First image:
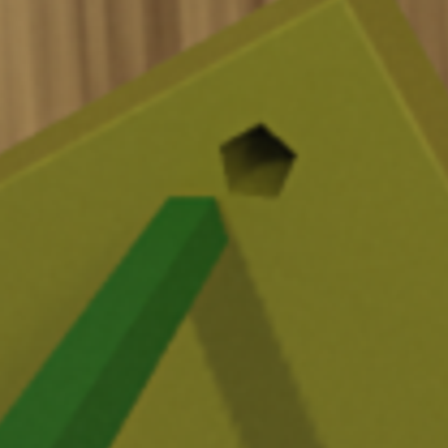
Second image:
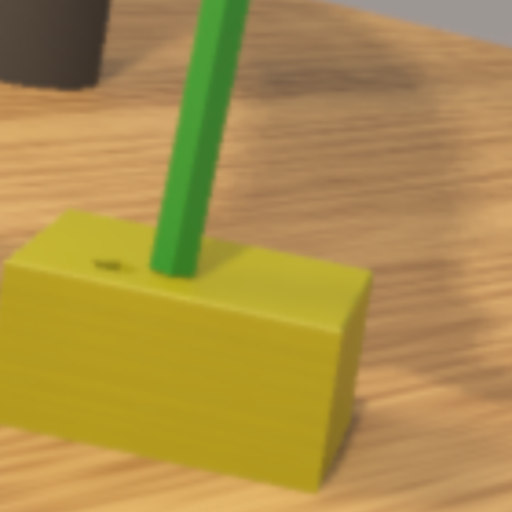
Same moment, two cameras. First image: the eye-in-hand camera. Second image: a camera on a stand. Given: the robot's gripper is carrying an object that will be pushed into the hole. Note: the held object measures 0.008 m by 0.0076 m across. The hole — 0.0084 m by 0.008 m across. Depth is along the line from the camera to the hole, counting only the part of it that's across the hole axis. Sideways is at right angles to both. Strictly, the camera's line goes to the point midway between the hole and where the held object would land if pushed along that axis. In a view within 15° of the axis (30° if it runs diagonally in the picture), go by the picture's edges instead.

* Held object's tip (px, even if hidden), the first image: [193, 225]
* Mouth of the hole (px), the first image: [256, 162]
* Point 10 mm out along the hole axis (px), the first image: [238, 198]
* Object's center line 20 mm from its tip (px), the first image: [132, 317]
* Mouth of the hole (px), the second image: [115, 266]
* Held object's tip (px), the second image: [171, 273]
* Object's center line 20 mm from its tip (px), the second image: [195, 155]
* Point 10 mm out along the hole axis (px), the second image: [125, 207]
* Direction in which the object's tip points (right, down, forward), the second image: [-0.20, 0.98, -0.02]
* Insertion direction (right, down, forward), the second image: [-0.16, 0.99, -0.03]
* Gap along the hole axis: 0.3 mm
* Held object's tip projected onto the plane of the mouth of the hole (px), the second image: [171, 275]
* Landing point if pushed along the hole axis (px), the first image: [193, 224]

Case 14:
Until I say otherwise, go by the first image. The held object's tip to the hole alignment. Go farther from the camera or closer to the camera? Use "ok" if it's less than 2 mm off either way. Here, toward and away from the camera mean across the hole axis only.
Closer

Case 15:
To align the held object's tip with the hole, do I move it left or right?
Right

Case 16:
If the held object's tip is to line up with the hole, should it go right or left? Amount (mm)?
2.6 mm right

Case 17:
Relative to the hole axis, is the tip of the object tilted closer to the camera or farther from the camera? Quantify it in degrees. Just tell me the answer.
2° closer

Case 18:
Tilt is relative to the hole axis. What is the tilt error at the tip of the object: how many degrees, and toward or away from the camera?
2° toward the camera

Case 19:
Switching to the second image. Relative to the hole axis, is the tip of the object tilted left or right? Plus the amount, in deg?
2° left

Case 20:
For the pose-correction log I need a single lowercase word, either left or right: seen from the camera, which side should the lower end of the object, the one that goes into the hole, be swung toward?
right
